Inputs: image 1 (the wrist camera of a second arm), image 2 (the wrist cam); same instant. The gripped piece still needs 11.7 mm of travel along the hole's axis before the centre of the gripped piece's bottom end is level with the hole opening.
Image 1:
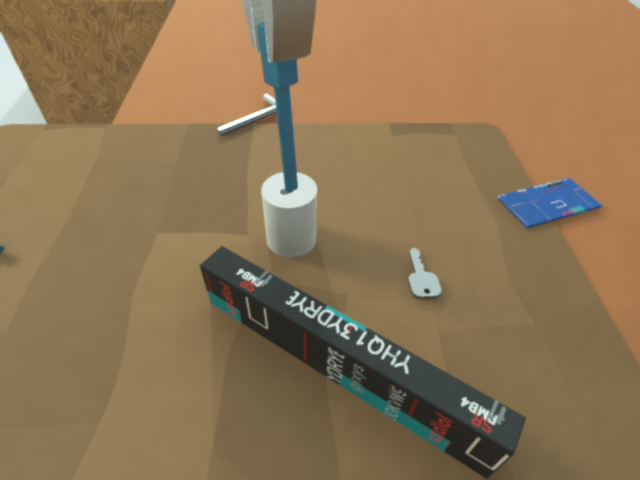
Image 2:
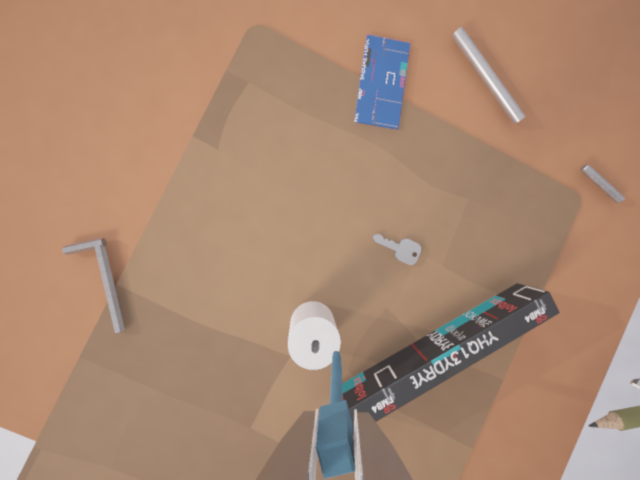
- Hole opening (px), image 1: (286, 190)
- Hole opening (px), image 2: (315, 346)
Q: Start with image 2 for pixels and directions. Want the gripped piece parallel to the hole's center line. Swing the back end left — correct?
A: No
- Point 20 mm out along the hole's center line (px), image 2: (316, 359)
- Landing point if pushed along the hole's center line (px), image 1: (292, 204)
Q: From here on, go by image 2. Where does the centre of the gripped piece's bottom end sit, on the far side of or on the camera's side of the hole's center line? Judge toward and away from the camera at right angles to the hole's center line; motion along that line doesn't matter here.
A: Far side
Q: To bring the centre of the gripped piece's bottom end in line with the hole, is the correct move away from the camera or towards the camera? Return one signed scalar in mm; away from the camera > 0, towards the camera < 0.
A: -4.5
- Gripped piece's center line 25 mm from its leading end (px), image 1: (287, 149)
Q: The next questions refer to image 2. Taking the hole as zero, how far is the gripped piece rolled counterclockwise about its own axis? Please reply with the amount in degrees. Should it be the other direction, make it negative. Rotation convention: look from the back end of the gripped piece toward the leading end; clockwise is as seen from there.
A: +16
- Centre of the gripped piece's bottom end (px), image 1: (291, 189)
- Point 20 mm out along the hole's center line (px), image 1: (285, 163)
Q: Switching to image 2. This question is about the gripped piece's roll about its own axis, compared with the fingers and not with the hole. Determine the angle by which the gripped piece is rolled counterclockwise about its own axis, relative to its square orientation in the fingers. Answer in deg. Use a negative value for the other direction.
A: +15
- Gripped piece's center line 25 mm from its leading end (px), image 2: (336, 376)
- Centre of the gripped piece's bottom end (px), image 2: (336, 357)
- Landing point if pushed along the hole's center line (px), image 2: (335, 349)
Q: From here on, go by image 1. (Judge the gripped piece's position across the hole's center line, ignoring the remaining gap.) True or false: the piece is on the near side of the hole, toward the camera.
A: True
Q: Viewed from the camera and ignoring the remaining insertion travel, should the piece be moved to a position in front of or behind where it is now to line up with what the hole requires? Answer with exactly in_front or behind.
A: behind
